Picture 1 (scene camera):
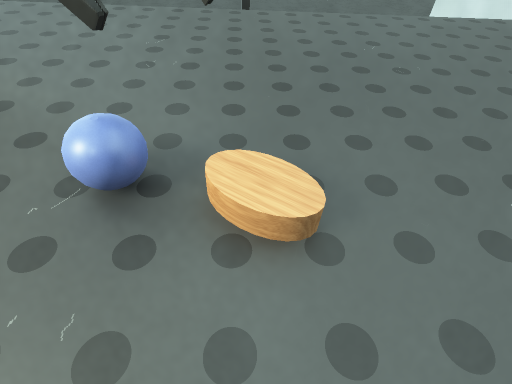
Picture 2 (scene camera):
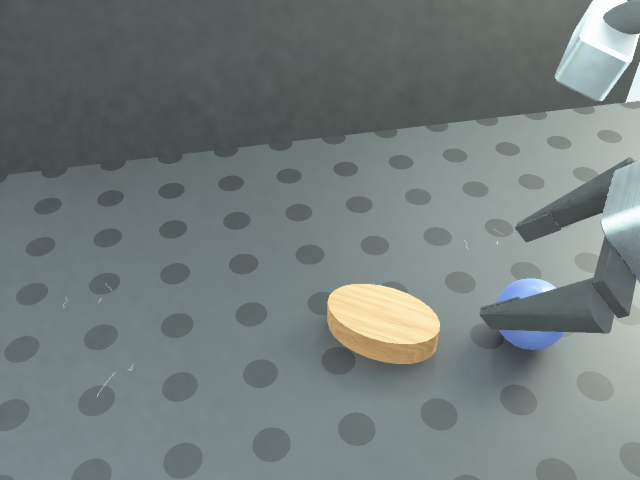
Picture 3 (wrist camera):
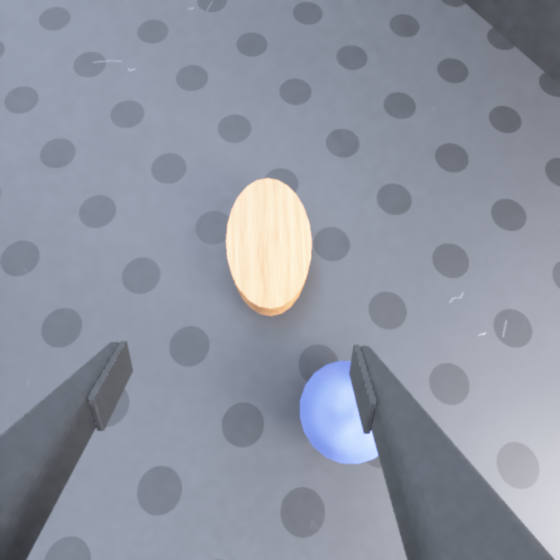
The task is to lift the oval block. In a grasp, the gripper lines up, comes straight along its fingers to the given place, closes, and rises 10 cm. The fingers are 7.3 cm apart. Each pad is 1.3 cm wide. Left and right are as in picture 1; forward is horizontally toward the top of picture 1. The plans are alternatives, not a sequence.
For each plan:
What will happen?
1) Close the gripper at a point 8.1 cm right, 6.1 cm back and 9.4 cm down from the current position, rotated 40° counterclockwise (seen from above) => A finger hits the oval block on the way in.
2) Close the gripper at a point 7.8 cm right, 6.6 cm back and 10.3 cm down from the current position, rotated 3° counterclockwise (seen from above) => A finger hits the table on the way in.
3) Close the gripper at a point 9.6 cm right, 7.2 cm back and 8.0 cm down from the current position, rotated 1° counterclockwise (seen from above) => It slips out as the fingers close.
